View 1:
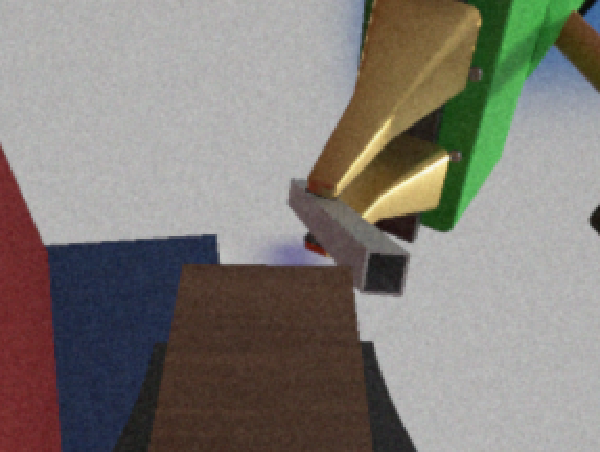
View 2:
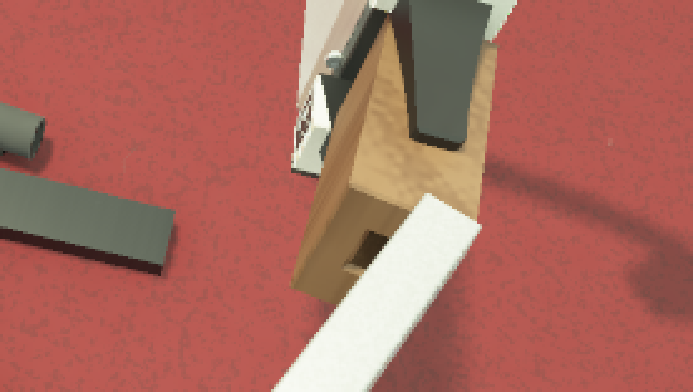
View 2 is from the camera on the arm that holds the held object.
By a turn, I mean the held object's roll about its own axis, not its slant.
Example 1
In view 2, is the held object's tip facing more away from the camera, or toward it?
Away
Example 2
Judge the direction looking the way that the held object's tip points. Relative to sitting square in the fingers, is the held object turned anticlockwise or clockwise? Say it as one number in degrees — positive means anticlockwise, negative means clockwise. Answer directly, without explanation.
11
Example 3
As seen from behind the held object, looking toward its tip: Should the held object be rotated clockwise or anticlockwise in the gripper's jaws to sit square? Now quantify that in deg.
11° clockwise
